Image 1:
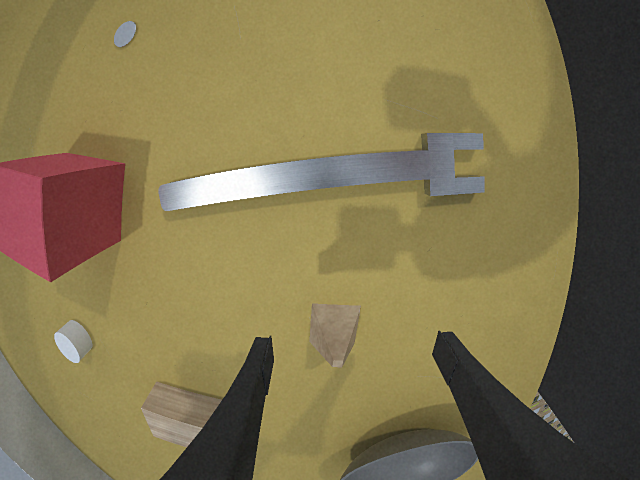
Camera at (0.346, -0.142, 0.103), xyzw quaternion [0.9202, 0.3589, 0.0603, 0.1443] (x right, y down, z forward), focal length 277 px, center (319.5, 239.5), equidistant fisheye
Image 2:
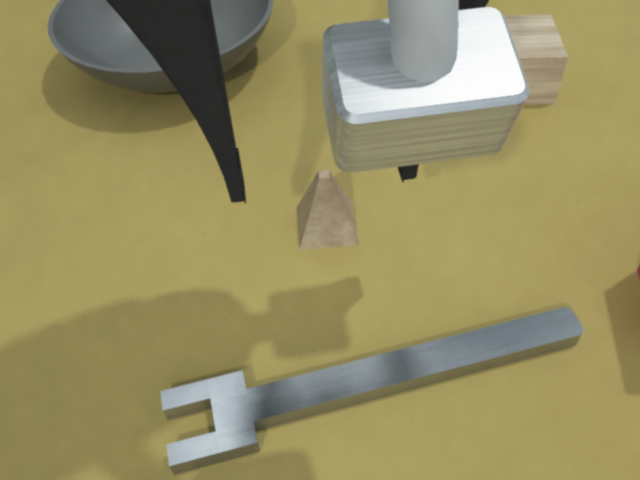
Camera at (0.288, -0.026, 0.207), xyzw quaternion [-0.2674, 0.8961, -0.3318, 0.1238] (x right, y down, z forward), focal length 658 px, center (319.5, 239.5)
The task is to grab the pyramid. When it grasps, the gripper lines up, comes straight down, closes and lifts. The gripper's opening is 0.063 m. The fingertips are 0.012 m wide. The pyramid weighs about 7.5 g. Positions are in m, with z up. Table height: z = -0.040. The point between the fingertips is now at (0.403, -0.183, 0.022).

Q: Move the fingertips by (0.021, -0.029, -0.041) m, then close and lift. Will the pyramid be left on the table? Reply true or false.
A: false
